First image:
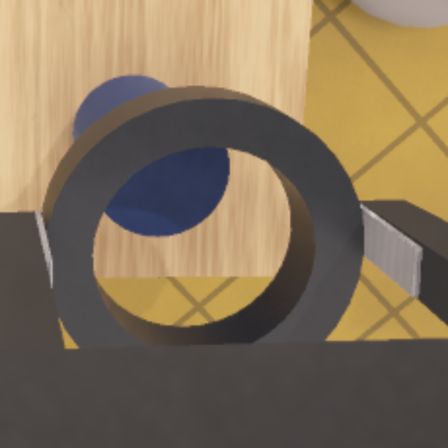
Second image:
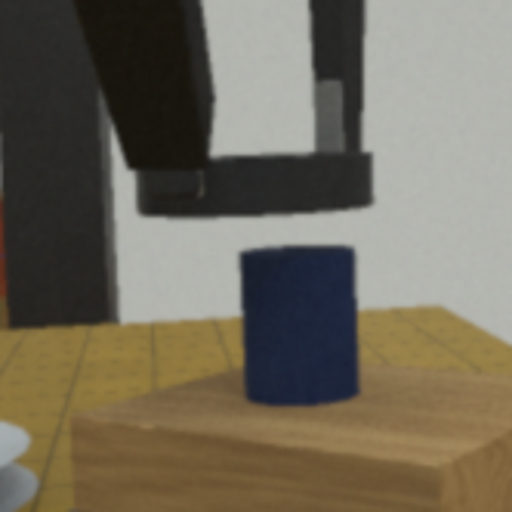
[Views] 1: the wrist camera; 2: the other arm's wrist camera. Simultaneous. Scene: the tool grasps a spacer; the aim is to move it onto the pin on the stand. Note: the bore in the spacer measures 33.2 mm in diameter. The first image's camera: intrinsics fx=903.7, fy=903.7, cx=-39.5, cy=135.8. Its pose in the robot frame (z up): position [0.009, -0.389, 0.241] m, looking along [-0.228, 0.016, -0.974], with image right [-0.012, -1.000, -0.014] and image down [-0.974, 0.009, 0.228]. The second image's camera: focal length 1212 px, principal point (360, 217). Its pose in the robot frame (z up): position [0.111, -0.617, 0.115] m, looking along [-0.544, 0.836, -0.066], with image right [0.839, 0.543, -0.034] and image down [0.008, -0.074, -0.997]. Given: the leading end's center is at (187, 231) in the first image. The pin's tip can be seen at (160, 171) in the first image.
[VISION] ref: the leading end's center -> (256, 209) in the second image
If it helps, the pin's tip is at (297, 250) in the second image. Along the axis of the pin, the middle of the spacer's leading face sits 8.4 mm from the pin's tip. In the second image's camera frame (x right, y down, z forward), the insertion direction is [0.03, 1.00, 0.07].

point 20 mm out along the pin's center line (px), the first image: (187, 207)
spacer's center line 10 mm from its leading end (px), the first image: (202, 253)
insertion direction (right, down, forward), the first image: [0.01, -0.23, 0.97]
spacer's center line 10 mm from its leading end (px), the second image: (254, 159)
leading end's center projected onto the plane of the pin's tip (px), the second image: (258, 250)
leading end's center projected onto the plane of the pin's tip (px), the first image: (176, 214)
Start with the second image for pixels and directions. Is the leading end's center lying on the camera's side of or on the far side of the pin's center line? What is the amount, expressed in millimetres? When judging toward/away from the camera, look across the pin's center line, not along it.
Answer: far side, 2 mm
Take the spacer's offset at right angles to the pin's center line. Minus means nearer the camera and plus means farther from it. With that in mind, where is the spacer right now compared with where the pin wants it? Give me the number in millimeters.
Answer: +2 mm
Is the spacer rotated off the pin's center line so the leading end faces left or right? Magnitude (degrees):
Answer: 0°
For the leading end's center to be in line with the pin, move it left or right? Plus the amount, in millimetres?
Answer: right, 8 mm
